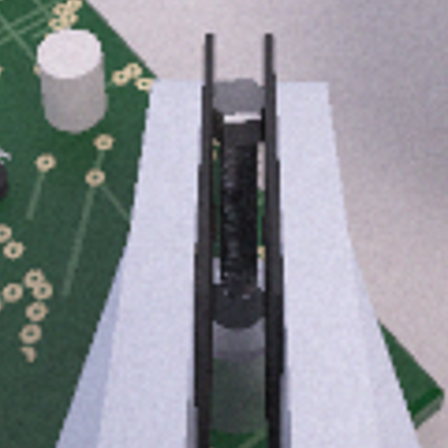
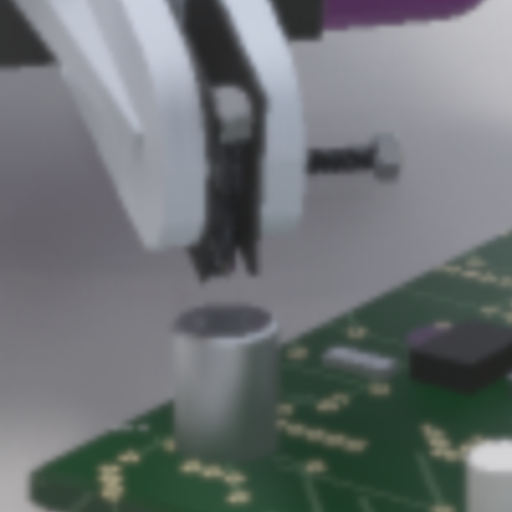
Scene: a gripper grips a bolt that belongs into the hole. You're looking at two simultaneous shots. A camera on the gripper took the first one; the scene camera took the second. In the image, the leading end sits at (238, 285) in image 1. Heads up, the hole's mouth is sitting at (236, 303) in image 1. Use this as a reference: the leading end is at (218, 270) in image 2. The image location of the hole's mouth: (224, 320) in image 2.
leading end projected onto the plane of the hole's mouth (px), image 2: (219, 316)
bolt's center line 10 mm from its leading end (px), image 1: (238, 177)
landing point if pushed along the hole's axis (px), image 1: (238, 316)
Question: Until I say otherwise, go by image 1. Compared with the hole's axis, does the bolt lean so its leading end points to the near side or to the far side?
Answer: near side
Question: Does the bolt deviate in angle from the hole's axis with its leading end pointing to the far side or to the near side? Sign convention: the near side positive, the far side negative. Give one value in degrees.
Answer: 15
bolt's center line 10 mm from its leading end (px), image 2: (223, 172)
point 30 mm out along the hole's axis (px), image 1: (236, 41)
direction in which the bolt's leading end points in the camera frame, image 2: [-0.11, 0.86, 0.50]
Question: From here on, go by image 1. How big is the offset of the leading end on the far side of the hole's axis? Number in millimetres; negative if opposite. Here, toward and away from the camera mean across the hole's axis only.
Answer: -1
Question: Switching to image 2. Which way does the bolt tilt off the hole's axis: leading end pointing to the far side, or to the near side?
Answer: far side
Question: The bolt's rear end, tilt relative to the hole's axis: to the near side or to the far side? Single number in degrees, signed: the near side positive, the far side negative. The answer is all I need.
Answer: 14
